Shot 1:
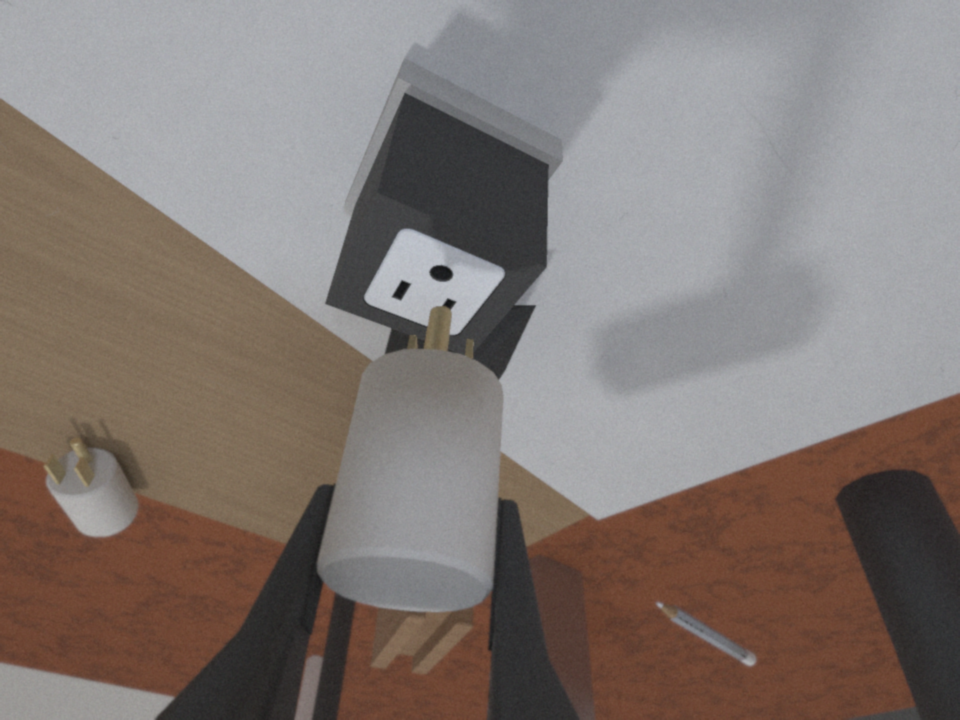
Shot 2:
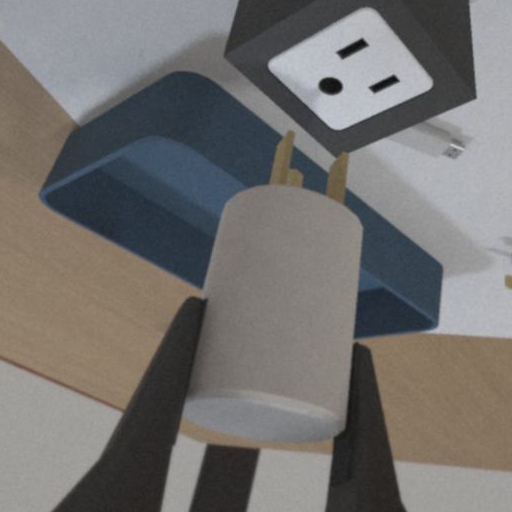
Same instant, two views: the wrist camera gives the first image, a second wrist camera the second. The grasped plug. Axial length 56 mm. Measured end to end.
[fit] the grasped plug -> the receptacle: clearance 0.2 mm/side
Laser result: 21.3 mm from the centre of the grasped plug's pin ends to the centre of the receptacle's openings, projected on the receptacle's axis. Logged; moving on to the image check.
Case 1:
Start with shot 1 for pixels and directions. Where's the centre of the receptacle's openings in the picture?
(431, 287)
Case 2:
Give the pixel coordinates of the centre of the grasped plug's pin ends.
(441, 330)
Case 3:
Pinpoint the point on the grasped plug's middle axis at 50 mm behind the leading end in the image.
(409, 549)
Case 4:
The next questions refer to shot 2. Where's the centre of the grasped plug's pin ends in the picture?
(303, 160)
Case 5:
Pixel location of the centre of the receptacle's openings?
(350, 76)
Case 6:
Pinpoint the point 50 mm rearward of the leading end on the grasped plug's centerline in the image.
(265, 386)
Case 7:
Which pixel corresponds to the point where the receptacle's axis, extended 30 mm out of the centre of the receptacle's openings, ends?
(340, 177)
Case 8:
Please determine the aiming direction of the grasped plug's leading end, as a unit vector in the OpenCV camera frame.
[0.10, -0.81, 0.57]
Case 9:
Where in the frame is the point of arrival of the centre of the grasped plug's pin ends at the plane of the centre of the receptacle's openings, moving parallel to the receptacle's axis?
(313, 92)
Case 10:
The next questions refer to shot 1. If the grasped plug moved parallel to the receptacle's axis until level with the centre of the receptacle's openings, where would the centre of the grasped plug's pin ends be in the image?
(451, 262)
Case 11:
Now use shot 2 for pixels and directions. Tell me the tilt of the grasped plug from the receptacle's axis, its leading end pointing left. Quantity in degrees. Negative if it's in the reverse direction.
-1
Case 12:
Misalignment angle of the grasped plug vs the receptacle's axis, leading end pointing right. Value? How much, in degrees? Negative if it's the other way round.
1
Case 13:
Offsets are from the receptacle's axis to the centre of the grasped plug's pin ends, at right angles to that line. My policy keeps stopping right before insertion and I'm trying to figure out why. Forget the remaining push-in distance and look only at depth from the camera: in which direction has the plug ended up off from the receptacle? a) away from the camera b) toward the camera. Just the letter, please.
a
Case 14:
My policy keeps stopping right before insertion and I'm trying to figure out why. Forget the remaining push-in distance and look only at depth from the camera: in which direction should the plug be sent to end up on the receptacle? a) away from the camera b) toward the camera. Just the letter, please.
b
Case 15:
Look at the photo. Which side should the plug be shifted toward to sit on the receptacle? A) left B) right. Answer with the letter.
B
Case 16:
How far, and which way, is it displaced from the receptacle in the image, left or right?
8 mm left
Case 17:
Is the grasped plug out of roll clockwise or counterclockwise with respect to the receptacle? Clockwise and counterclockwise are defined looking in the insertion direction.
counterclockwise
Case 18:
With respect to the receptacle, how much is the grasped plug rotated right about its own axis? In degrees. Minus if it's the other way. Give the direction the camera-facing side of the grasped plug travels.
-25
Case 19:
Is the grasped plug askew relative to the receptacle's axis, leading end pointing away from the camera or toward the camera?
toward
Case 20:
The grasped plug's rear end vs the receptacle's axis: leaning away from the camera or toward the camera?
away
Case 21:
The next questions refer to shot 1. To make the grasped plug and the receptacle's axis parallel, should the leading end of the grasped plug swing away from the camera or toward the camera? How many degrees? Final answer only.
toward, 2°
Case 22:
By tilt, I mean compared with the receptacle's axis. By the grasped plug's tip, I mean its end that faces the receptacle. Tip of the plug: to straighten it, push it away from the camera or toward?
Toward
